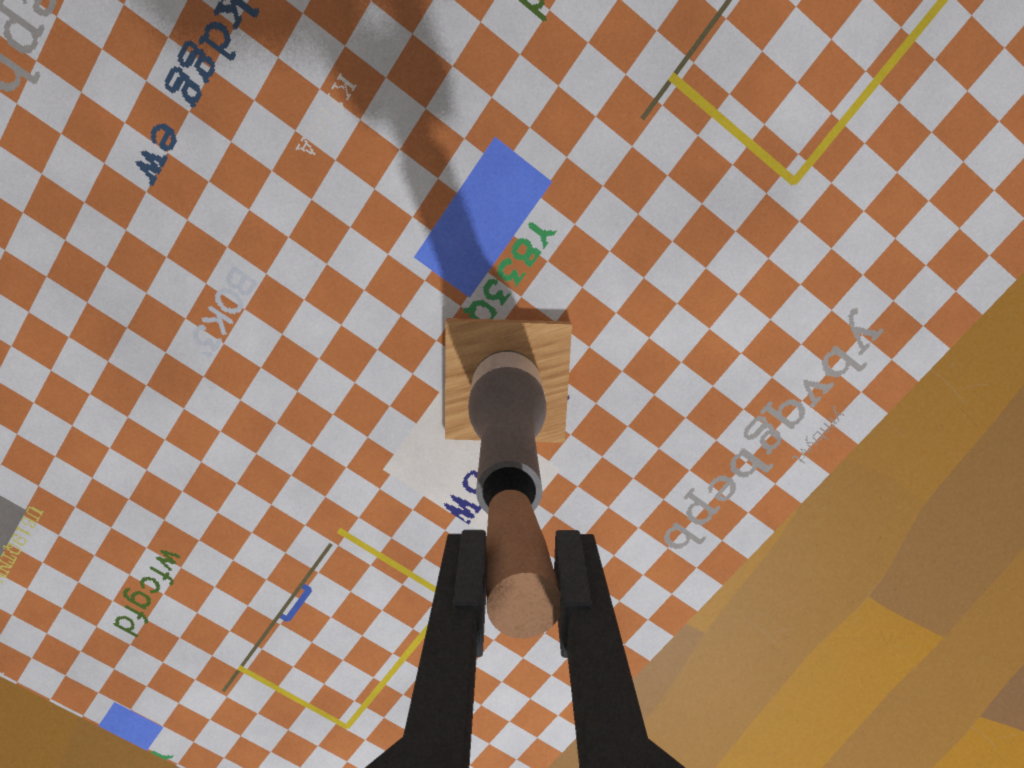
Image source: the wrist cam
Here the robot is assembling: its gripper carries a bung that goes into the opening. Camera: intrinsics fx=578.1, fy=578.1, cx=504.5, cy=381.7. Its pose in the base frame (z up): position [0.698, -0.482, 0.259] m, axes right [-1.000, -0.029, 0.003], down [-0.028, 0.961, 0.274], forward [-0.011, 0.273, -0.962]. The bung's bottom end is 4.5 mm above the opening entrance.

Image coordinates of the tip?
(509, 509)
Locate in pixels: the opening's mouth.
(509, 491)
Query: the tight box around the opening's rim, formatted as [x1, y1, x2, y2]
[482, 466, 536, 515]
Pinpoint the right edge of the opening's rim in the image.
(536, 491)
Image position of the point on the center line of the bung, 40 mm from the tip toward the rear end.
(524, 605)
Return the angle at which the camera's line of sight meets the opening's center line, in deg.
27 deg
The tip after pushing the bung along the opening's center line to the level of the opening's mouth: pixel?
(509, 501)
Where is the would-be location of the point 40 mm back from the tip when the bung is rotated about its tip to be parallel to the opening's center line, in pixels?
(512, 605)
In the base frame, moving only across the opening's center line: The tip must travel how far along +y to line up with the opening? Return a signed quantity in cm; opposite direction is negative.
-0.30
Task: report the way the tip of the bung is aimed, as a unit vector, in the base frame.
[0.06, 0.00, -1.00]
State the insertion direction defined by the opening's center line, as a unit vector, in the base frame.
[0.00, 0.00, -1.00]
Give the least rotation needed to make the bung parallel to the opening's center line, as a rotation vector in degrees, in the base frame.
[0, 4, 0]
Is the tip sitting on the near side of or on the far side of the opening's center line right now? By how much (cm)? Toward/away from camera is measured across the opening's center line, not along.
Far side, 0.30 cm
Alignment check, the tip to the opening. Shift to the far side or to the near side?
Near side
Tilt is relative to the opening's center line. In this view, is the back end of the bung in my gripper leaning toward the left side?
No
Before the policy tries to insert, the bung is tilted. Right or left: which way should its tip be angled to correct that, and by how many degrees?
Right, 4 degrees
